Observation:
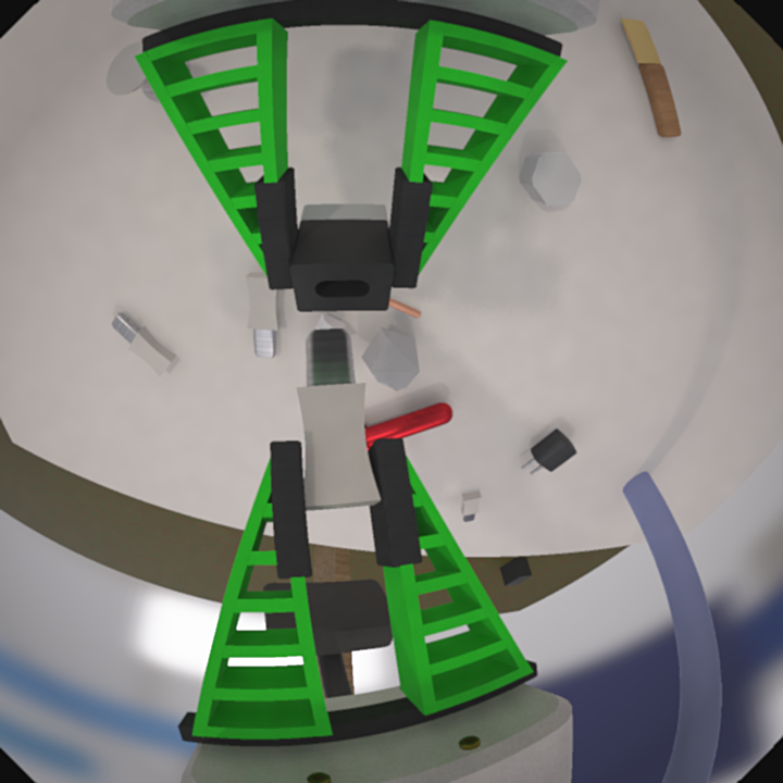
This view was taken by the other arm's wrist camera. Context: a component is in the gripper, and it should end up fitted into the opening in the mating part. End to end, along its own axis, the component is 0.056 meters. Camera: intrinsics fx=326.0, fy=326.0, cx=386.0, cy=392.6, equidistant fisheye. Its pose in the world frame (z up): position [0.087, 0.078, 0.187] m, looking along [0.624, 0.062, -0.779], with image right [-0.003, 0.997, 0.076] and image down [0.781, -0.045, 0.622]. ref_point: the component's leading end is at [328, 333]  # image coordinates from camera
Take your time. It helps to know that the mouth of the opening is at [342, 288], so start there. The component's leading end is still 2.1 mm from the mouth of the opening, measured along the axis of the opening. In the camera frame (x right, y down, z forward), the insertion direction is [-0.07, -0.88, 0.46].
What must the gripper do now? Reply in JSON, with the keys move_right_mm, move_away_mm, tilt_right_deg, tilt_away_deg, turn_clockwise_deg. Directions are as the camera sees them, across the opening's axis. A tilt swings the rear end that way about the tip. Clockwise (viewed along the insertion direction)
{"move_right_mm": 3.9, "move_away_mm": -18.7, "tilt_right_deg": -4, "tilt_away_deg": -1, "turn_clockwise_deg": -2}
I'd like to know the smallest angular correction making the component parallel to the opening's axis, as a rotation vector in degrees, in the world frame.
[4, -1, -2]
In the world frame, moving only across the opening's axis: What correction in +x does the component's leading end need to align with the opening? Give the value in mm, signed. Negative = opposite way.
-17
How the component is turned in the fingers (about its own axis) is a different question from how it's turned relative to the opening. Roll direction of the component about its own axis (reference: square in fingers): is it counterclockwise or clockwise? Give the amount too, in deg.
counterclockwise, 8.7°
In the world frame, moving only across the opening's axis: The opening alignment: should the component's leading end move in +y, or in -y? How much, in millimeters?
+y, 6 mm
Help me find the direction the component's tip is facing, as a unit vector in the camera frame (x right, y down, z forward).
[-0.14, -0.89, 0.44]
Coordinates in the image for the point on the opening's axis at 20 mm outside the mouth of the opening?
[341, 342]
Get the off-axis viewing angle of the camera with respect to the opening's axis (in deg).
44.0°
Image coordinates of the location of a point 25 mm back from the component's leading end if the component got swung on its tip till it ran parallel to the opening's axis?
[326, 400]
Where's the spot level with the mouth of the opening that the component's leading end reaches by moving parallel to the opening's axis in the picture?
[328, 328]
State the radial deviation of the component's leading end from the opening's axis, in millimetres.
19 mm
